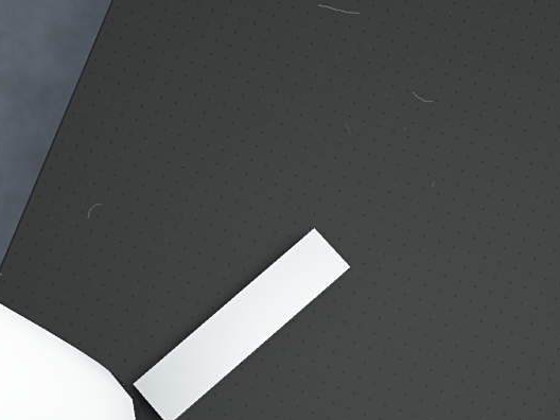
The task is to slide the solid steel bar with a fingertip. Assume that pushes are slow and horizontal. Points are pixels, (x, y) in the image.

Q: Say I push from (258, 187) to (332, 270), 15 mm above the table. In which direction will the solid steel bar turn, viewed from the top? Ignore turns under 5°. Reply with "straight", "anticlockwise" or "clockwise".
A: clockwise
